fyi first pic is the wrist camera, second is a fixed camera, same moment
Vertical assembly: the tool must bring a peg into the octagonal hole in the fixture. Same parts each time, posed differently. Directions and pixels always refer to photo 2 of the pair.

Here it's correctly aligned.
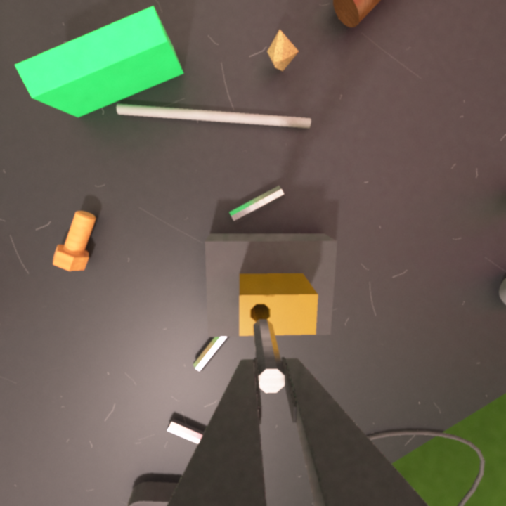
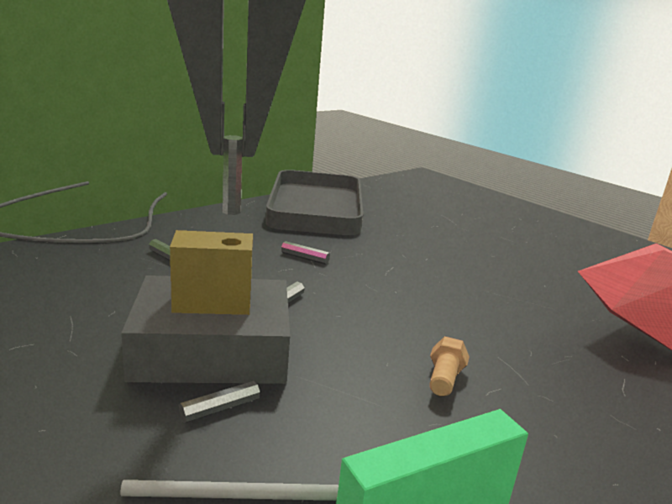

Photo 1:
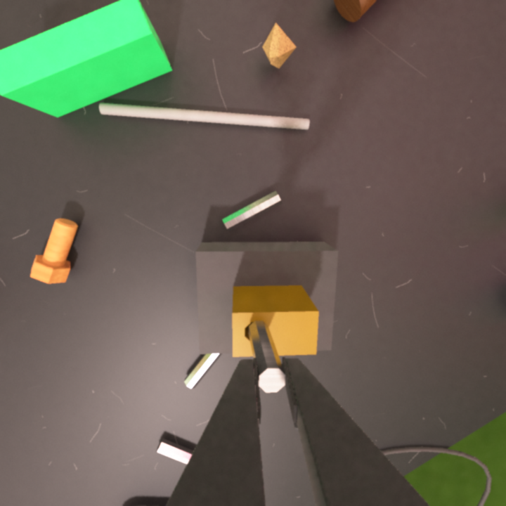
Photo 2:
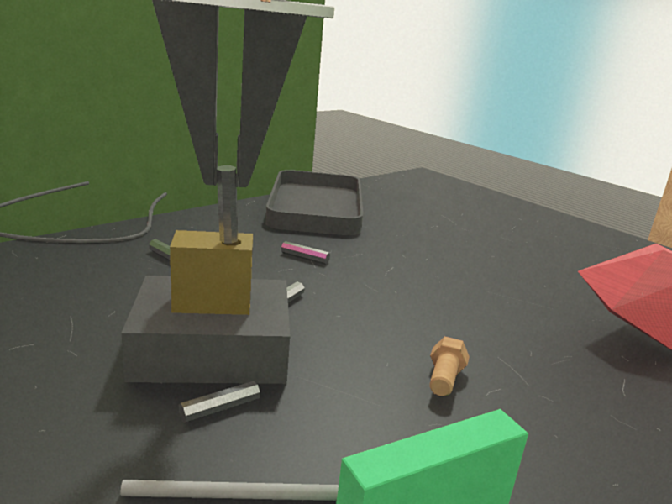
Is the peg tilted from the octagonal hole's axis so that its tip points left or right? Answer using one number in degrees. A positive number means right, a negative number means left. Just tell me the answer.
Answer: 3
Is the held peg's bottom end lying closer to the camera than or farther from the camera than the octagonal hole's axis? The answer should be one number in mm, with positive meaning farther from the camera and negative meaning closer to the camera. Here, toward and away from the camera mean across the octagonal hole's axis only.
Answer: -2.5
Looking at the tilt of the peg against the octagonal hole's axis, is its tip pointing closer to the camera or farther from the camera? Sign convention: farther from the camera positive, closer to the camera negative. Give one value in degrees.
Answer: 1

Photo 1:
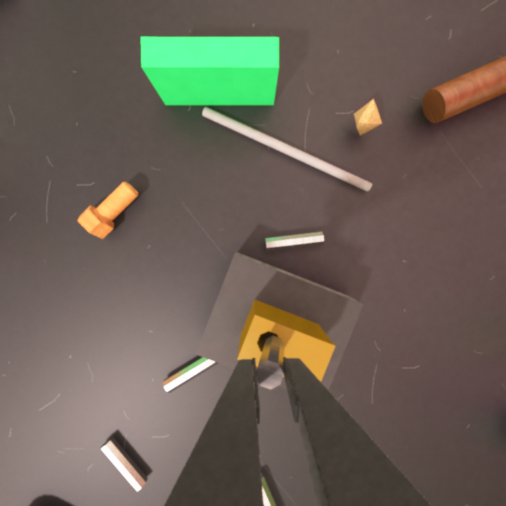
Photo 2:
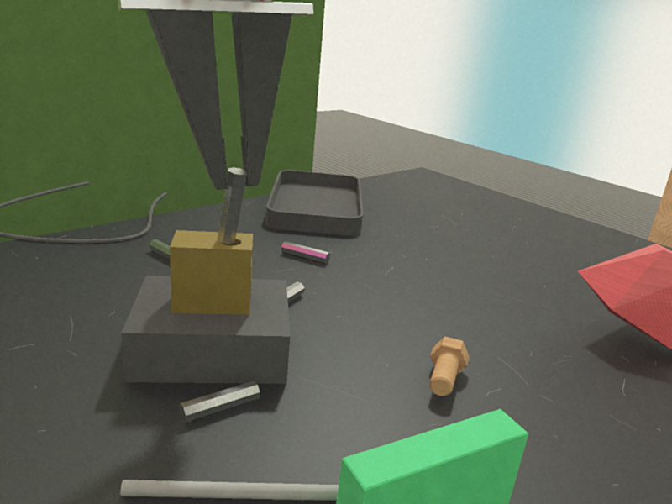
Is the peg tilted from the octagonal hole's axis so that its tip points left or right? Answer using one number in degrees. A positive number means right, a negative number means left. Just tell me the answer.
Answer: -8
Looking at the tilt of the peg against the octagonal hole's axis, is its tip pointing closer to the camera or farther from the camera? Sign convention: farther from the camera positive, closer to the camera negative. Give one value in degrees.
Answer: 3

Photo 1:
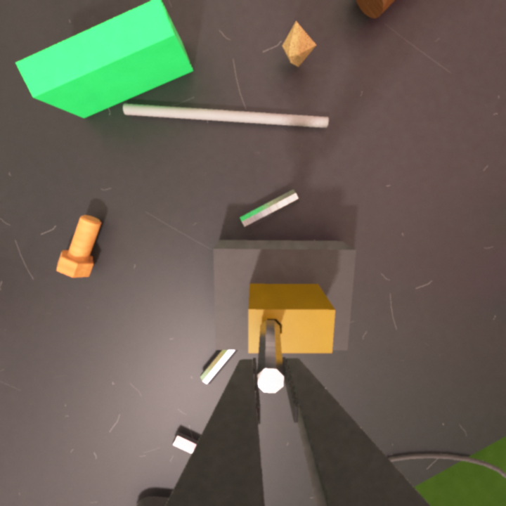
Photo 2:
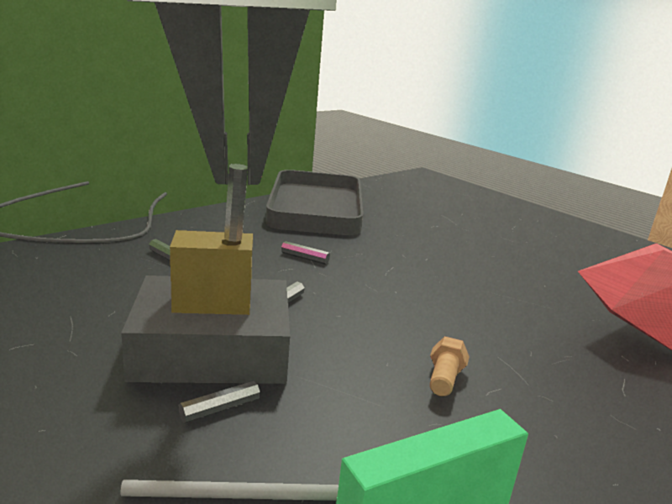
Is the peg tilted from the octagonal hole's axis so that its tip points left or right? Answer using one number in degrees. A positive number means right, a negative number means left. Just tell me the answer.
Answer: -3
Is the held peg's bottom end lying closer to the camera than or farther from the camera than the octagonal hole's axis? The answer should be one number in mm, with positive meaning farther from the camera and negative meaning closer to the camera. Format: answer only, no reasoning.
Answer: -1.8
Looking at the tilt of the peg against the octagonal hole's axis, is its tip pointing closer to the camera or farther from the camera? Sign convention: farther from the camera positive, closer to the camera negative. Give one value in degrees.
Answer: 1

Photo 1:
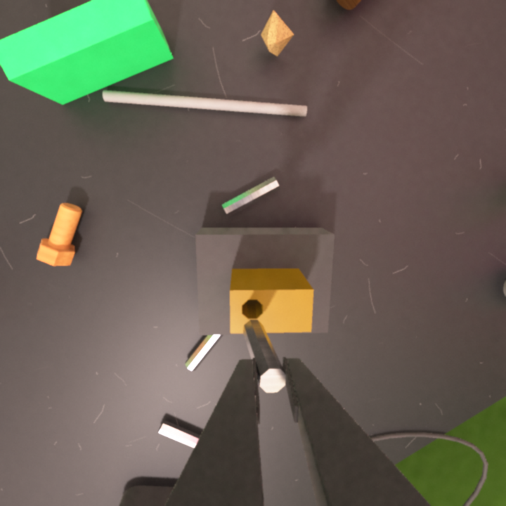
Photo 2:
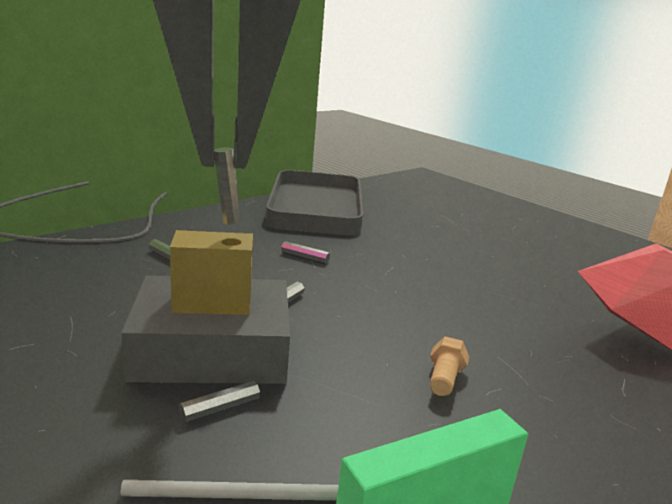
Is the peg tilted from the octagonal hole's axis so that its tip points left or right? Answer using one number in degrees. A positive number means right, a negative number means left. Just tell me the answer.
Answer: 8
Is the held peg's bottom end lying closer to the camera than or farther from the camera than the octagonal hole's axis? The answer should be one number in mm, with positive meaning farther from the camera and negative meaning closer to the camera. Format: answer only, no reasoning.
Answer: 6.4

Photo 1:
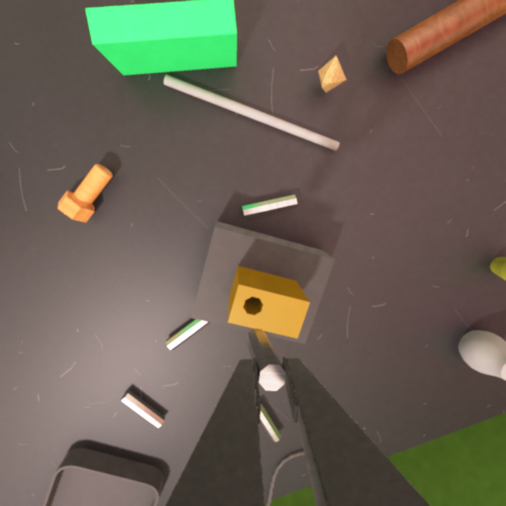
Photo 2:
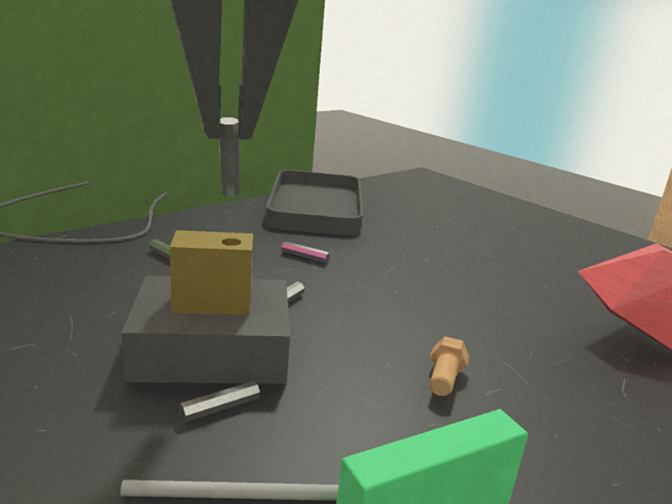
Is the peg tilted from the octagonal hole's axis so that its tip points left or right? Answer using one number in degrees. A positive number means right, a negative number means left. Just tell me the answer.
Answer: 2
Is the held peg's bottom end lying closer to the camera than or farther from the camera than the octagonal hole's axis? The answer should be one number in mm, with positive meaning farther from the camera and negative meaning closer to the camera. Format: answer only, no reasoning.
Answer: 5.9
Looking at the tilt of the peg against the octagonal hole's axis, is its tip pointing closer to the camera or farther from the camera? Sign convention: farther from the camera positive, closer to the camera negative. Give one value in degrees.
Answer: 10
